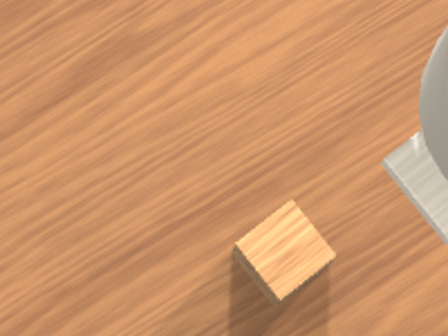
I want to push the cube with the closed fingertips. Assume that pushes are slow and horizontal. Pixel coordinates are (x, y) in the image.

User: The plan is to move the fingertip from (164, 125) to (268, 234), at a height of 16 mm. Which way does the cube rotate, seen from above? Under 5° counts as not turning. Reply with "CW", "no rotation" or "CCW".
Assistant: no rotation
